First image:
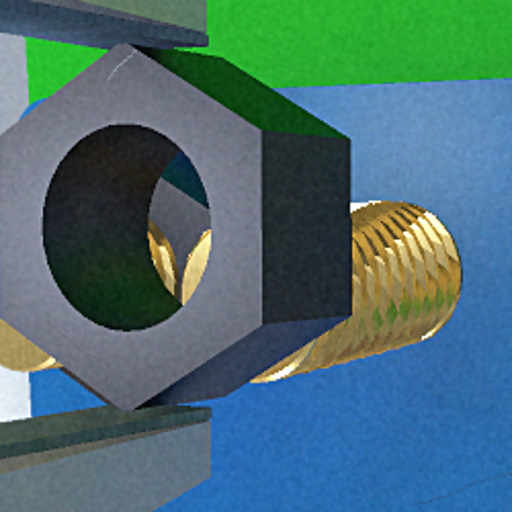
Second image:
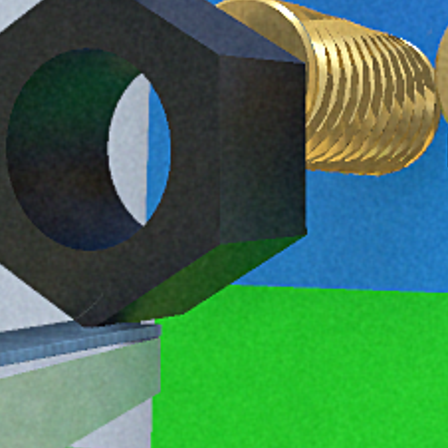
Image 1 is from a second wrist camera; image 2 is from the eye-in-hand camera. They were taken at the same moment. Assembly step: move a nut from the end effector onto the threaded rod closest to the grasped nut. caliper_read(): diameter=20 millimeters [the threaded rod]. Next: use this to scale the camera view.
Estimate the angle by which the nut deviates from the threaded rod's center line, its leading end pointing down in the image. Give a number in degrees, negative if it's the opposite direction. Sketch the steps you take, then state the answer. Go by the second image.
Leading end at (183, 149)
10 mm back along its center line: (128, 149)
If it were straight, that would be at (129, 143)
The difference has a component of 6.2 px down in the image
At about 9.44 px/mm, that's 6.2 / 9.44 = 0.7 mm
Its rear end leans asin(0.7 / 10) = 4° that way, so its leading end points up in the image
Answer: -4
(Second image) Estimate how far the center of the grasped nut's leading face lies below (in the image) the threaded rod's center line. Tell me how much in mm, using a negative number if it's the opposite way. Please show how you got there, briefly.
Leading end at (183, 149), threaded rod at (241, 77)
Gap along the axis ≈ 7.2 mm
Pushed straight on, it lands at (219, 153)
Its miss has a component of 79.0 px down in the image
Scale that way ≈ 8.61 px/mm
Offset = 79.0 / 8.61 = 9.2 mm
Answer: 9.2
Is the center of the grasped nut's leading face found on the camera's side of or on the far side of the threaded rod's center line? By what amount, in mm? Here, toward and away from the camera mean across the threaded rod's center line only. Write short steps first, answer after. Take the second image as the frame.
The second image: leading end at (183, 149), threaded rod at (241, 77)
The first image: leading end at (225, 227), threaded rod at (247, 300)
Let g be the gap along the axis, d the offset away from the second image's camera, and s the offset downward in the second image
s ≈ 9.2 mm
In the second image it looks 4.7 mm out along the axis: 0.54 g + 0.84 d - 0.04 s = 4.7
In the first image it looks 0.8 mm out along the axis: 0.58 g - 0.77 d - 0.25 s = 0.8
Solving: g = 7.2 mm, d = 1.4 mm
Answer: far side, 1.4 mm
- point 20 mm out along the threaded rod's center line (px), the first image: (133, 322)
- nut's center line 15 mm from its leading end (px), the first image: (137, 227)
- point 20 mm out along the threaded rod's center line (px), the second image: (137, 56)
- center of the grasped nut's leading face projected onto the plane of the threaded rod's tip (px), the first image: (263, 223)
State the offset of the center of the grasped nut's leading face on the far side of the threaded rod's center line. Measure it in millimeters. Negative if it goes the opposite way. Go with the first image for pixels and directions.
-3.9
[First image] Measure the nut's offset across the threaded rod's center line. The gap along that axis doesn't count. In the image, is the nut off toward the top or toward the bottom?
Top
